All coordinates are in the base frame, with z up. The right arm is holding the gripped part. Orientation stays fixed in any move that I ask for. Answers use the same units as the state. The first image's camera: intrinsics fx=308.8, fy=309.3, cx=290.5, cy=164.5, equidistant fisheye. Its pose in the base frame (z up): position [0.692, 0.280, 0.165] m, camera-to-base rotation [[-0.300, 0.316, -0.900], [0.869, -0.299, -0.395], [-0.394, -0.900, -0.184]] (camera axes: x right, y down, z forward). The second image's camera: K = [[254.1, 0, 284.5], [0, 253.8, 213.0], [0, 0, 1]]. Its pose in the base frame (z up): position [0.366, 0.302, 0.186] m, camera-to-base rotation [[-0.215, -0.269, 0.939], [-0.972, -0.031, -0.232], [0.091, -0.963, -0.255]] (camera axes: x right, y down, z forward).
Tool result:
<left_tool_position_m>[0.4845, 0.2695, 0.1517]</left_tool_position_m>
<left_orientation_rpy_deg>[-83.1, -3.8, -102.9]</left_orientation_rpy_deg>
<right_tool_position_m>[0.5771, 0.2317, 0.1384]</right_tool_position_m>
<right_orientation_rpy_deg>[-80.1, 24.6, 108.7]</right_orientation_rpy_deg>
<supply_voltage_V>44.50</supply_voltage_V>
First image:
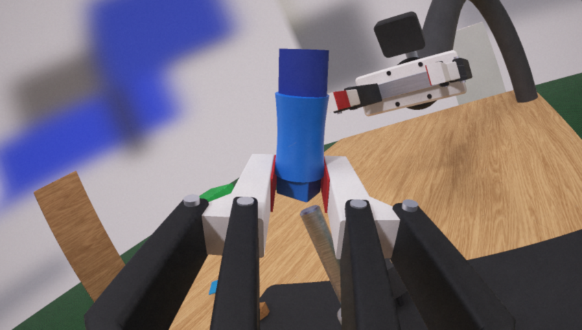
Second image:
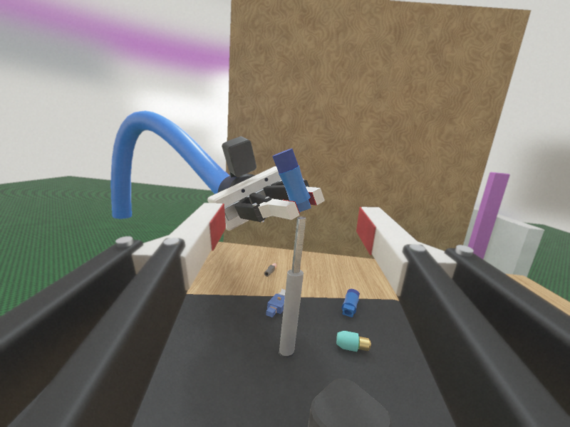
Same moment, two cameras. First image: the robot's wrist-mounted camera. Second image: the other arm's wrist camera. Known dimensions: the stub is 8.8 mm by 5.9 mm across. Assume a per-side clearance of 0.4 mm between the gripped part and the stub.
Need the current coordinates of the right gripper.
[0.5771, 0.2317, 0.1384]
